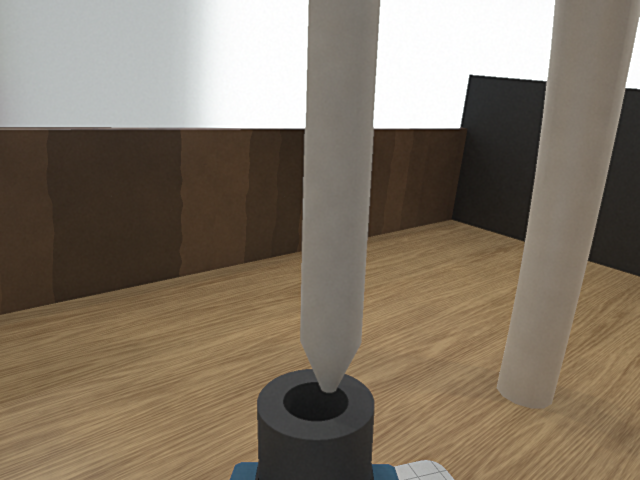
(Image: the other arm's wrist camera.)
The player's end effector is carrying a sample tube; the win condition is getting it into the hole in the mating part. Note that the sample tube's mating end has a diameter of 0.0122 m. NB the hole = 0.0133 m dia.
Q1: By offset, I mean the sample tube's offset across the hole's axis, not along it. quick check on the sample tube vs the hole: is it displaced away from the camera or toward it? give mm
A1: away from the camera, 2 mm
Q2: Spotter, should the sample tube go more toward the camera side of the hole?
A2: Yes
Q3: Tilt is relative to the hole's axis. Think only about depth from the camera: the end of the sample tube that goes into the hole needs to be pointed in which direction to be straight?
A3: Away from the camera
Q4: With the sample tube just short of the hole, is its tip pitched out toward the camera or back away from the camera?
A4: Out toward the camera
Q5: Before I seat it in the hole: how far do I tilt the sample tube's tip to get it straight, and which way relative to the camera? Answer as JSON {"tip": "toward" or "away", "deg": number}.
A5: {"tip": "away", "deg": 2}
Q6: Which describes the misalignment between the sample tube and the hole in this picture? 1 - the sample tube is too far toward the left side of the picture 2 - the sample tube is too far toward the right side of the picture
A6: 2
